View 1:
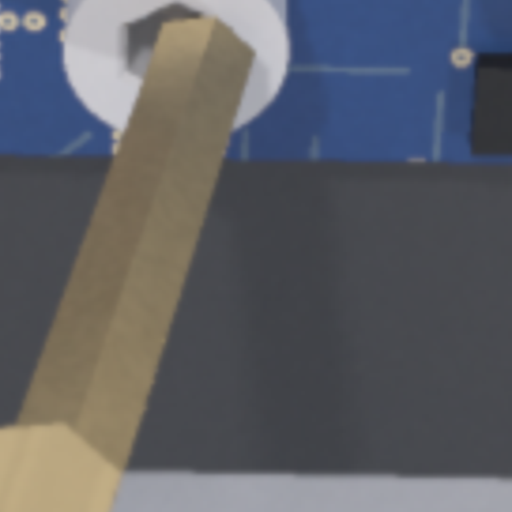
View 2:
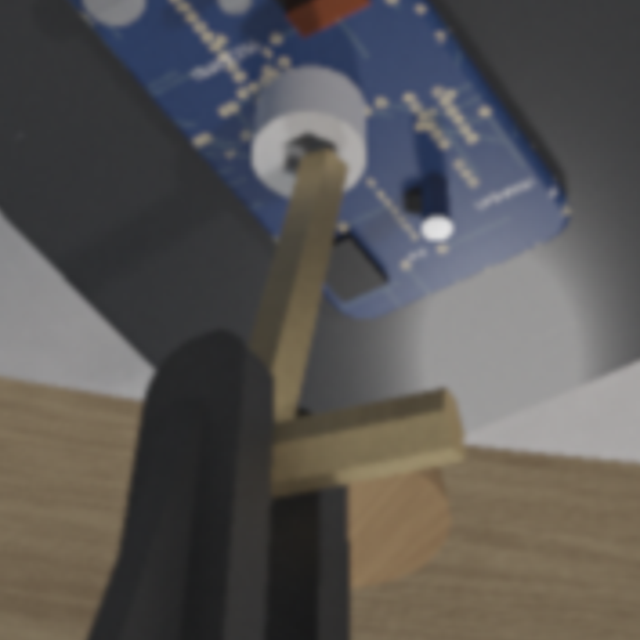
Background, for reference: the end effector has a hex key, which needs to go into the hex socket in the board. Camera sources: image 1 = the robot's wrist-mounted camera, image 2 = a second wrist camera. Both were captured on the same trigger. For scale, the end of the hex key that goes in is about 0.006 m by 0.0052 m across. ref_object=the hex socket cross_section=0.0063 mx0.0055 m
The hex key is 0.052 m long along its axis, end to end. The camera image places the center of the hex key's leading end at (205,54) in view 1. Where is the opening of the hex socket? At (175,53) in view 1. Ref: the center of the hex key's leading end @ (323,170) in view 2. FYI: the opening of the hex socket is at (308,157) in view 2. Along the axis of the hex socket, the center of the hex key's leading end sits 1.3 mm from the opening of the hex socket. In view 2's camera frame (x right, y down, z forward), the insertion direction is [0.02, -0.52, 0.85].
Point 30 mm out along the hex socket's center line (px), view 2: (299,357)
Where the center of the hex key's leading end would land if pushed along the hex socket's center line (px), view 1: (205,40)

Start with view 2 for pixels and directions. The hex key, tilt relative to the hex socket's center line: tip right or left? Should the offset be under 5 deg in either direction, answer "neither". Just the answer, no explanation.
Right

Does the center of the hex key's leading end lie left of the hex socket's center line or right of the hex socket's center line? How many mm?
Right, 1.7 mm
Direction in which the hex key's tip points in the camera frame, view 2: [0.12, -0.36, 0.93]

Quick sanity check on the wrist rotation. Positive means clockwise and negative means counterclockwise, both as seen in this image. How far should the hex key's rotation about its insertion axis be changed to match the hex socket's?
-12.3°

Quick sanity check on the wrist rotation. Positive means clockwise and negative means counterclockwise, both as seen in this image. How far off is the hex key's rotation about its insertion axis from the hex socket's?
12.3°
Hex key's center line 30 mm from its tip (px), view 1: (73,439)
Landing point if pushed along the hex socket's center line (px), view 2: (324,163)

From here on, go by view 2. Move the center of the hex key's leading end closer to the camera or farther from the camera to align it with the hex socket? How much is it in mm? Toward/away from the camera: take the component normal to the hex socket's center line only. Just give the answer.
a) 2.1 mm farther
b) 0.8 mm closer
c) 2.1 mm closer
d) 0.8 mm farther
b
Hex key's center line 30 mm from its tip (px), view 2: (283,329)

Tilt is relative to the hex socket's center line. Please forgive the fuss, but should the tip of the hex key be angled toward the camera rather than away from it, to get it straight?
Yes
